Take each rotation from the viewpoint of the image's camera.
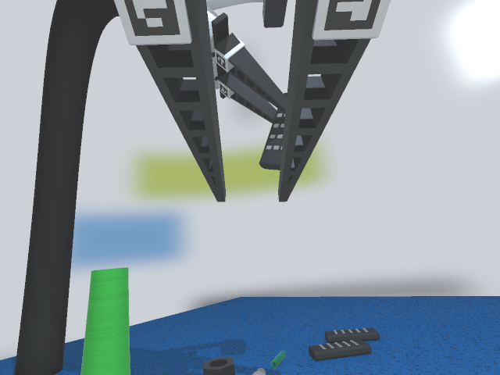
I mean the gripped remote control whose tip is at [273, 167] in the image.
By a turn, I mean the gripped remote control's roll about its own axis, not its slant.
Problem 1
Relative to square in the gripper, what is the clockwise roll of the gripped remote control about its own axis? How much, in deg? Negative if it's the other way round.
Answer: -32
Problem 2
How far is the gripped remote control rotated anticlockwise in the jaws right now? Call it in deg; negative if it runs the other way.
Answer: +32
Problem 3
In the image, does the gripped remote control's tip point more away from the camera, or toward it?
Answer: toward
